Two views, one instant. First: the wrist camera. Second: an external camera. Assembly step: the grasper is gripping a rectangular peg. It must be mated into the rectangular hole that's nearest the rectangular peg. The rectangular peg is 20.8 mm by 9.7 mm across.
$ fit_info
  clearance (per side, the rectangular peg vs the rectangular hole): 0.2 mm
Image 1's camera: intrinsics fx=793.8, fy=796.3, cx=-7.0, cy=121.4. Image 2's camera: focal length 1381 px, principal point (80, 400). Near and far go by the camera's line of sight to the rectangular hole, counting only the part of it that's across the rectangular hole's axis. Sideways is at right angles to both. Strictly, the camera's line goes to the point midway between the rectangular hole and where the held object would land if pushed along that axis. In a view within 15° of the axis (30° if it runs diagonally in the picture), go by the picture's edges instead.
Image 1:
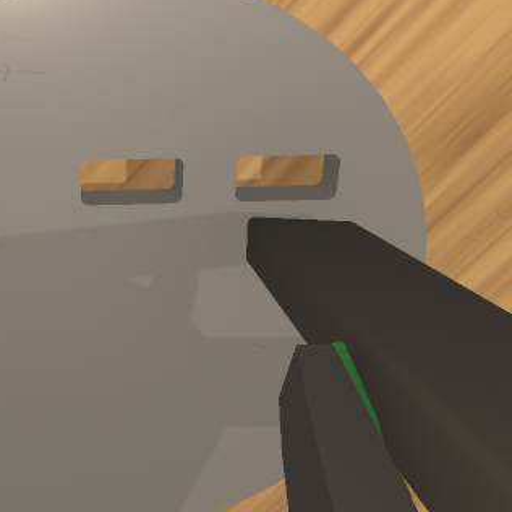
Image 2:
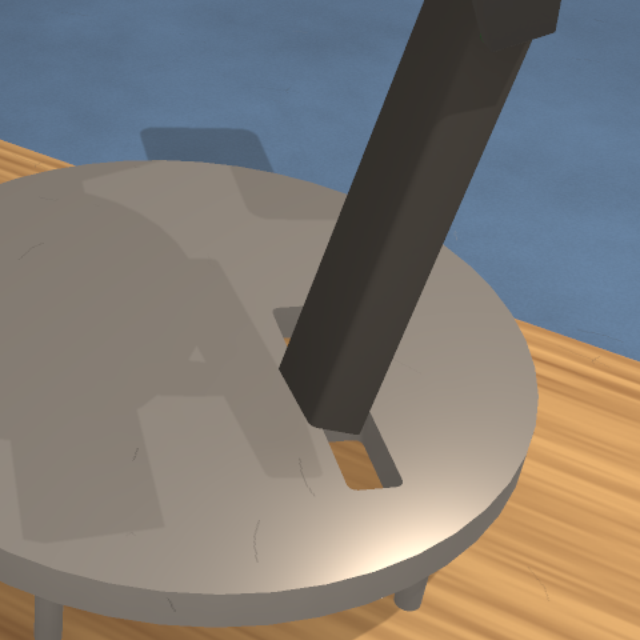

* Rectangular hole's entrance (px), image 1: (287, 178)
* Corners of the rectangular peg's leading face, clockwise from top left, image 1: (247, 216), (357, 221), (355, 270), (246, 264)
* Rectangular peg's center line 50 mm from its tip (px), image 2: (430, 129)
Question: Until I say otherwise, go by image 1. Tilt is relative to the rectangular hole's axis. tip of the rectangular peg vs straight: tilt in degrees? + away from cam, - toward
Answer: +18°
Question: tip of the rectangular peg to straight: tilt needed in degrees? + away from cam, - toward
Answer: -18°
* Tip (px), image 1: (301, 243)
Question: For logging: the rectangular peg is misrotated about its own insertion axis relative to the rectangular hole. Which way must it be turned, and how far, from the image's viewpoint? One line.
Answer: counterclockwise 2 degrees
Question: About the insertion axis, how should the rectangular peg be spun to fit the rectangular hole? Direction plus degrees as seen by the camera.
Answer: CCW 2°
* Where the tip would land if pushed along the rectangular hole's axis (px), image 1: (280, 218)
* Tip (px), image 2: (318, 399)
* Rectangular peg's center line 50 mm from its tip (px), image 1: (382, 313)
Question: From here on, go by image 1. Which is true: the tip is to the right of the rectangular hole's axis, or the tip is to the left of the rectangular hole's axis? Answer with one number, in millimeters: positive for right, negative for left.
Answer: -6
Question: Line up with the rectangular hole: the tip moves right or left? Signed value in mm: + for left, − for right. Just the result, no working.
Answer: -6
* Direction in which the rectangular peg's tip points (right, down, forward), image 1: [0.16, -0.04, 0.99]
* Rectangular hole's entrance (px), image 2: (358, 447)
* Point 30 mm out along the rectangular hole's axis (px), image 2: (388, 313)
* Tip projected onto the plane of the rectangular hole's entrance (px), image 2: (309, 449)
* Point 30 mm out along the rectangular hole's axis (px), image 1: (347, 243)
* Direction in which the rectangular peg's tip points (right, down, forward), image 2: [-0.27, 0.84, 0.46]
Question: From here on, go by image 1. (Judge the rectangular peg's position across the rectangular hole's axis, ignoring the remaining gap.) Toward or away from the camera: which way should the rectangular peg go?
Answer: Toward the camera
